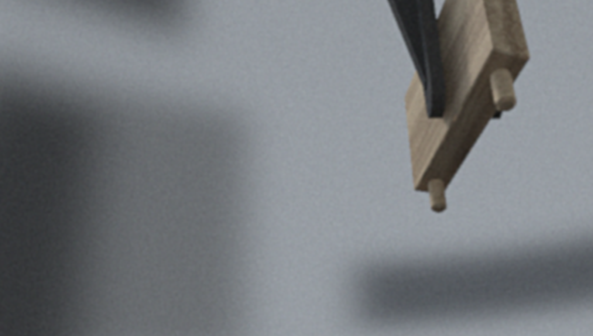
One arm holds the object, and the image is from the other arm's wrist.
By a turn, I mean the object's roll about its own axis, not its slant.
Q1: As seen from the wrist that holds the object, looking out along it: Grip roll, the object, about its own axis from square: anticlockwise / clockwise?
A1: anticlockwise
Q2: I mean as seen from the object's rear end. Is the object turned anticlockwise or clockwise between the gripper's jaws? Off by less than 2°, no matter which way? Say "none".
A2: anticlockwise
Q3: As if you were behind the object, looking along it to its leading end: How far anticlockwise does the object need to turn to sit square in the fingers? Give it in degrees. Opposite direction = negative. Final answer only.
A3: -14
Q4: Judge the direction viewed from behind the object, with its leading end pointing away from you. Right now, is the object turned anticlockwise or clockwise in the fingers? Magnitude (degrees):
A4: anticlockwise, 14°
